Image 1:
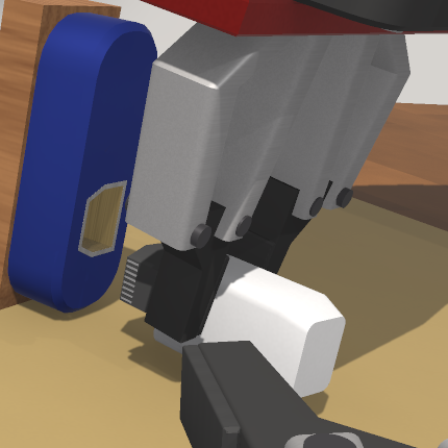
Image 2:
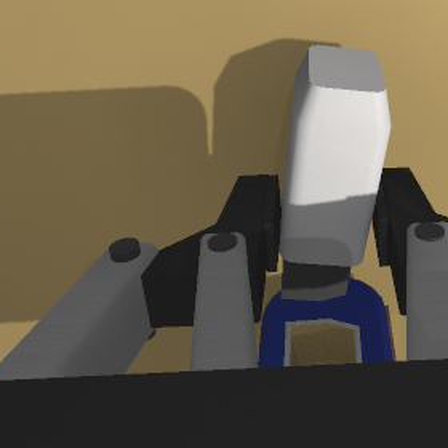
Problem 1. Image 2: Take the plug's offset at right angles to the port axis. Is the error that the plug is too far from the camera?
Yes

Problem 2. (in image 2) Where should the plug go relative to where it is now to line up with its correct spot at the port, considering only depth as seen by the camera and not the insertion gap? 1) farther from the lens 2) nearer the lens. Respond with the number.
2

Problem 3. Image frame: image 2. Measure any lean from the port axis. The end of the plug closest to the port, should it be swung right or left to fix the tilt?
It should be swung right.

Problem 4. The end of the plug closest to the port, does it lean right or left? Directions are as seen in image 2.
It leans left.

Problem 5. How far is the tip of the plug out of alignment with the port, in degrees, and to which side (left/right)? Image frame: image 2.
12 degrees, left

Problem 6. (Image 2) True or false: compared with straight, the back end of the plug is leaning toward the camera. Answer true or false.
true

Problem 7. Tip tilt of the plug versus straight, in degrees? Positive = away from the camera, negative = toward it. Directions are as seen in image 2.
+2°
